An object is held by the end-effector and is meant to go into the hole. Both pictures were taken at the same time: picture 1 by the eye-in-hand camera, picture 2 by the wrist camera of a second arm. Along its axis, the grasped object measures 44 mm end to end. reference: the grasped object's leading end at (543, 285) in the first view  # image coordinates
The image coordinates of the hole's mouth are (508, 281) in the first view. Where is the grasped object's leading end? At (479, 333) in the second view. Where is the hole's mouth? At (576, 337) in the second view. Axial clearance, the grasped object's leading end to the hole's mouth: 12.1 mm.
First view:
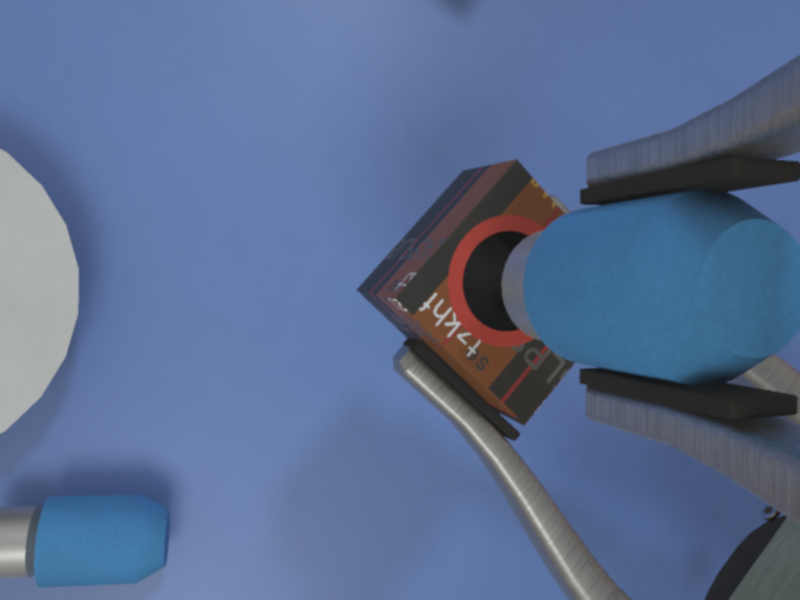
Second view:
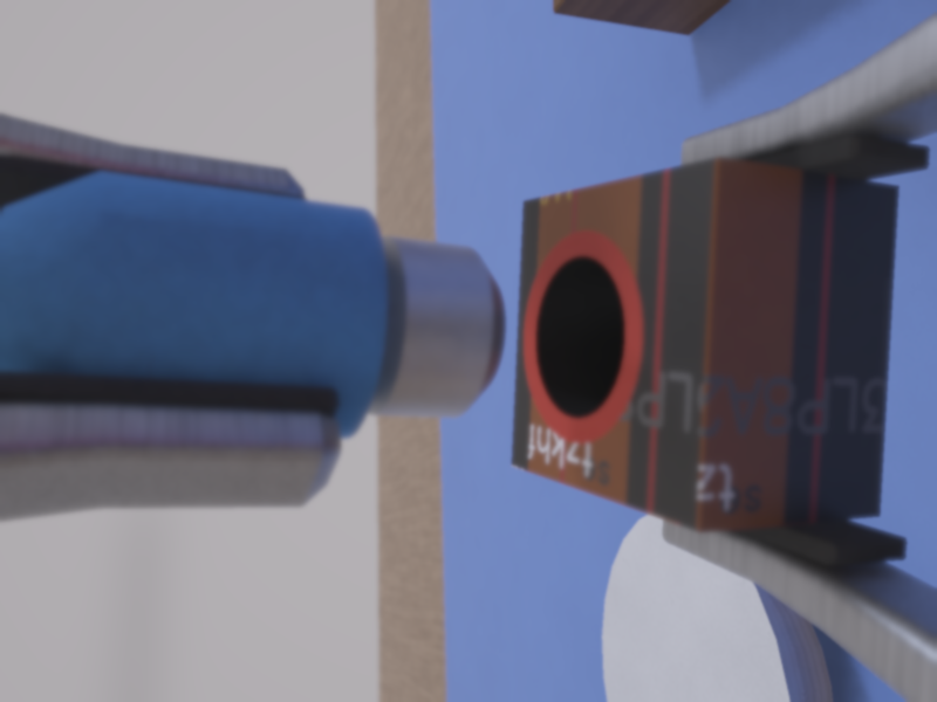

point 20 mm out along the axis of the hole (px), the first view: (569, 288)
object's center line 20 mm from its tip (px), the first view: (617, 286)
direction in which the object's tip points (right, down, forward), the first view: [-0.33, -0.02, 0.95]
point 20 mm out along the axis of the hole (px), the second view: (409, 330)
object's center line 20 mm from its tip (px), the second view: (289, 318)
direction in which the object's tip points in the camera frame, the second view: [0.91, 0.07, 0.40]
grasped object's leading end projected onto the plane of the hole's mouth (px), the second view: (576, 337)
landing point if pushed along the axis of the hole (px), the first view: (508, 281)

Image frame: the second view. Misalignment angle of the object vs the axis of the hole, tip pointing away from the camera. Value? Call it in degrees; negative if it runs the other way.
-2

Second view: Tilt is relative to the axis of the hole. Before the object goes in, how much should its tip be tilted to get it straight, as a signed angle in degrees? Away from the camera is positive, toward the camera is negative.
+2°
